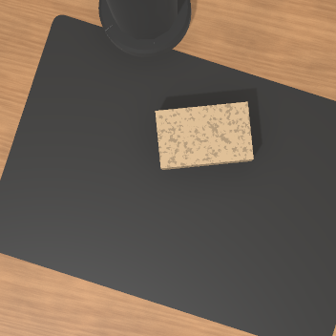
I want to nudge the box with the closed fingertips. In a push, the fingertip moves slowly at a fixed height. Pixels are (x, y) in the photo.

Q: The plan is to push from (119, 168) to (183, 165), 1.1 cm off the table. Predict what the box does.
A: It slides, and turns counterclockwise by about 15° (seen from above).
